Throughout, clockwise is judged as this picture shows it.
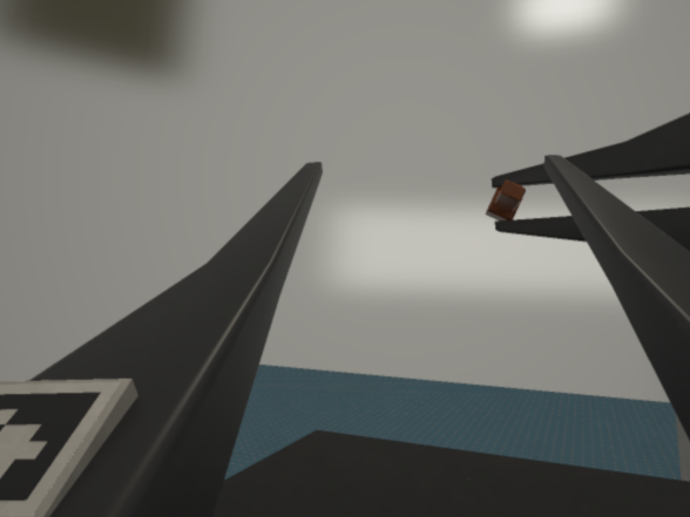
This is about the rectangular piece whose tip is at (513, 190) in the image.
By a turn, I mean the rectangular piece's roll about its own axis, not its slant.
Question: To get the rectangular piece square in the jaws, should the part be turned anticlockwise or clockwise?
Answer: Anticlockwise
